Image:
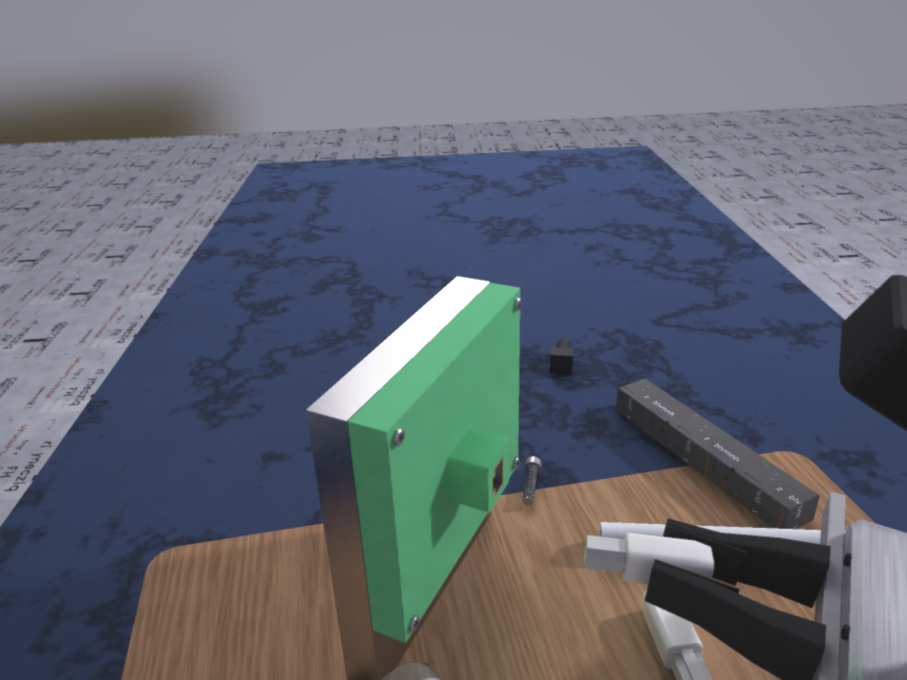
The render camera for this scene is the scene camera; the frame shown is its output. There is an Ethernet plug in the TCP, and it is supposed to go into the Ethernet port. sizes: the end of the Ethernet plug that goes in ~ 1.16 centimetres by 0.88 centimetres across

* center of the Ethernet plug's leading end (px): x=585, y=551
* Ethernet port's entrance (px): x=499, y=476
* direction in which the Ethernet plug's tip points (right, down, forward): [-0.99, -0.08, 0.13]
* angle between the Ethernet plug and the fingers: 17°
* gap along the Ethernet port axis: 36.7 mm
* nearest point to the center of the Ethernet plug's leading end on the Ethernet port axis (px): x=589, y=501
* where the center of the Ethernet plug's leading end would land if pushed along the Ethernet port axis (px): x=499, y=524
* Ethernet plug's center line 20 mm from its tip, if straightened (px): x=636, y=567
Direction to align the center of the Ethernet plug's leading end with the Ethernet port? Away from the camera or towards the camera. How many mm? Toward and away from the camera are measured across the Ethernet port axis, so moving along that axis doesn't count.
17.5 mm towards
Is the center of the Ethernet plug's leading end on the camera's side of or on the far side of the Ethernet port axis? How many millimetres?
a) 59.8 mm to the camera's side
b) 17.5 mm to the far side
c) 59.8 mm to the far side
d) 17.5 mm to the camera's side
b
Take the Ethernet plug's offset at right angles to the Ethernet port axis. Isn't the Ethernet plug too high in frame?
No
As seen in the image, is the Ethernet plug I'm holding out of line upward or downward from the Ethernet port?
downward
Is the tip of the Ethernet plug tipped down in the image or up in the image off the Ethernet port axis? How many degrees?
10° down
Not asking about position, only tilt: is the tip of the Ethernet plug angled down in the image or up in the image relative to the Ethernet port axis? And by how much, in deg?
10° down
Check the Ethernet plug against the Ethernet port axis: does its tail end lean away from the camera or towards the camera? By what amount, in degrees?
15° away
